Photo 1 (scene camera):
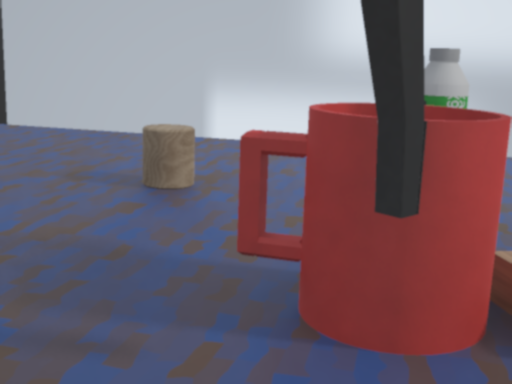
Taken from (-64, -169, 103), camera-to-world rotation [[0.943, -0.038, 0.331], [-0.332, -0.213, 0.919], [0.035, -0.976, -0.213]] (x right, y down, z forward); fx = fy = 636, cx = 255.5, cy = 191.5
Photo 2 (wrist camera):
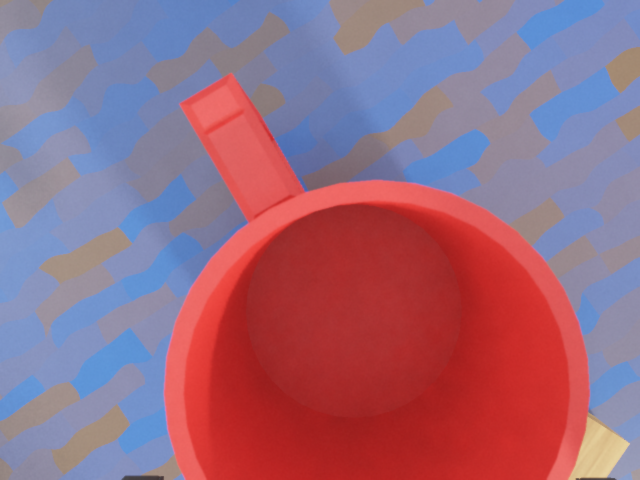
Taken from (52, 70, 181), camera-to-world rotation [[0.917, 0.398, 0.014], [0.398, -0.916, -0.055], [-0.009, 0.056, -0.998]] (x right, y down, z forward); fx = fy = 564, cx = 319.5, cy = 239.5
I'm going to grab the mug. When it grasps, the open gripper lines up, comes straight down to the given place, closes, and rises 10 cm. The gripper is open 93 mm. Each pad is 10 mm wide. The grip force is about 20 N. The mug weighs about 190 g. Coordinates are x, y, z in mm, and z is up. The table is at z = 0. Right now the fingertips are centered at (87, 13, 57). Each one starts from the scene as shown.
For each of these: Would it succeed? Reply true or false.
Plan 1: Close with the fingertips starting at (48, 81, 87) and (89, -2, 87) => false
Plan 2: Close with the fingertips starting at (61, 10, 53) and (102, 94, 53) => false
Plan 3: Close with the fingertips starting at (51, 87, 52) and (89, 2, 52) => true
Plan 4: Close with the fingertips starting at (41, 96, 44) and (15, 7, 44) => true
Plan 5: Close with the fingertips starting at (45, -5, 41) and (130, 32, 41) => false
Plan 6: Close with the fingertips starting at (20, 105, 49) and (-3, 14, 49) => false
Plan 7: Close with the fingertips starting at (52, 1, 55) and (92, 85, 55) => true
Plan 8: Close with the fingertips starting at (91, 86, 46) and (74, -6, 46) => true
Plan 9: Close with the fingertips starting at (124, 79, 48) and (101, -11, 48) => false
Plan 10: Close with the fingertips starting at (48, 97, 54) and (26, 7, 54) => true
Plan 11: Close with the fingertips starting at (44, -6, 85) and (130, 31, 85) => false
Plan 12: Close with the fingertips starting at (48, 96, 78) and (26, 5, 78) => false
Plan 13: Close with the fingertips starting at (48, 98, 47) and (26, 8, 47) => true
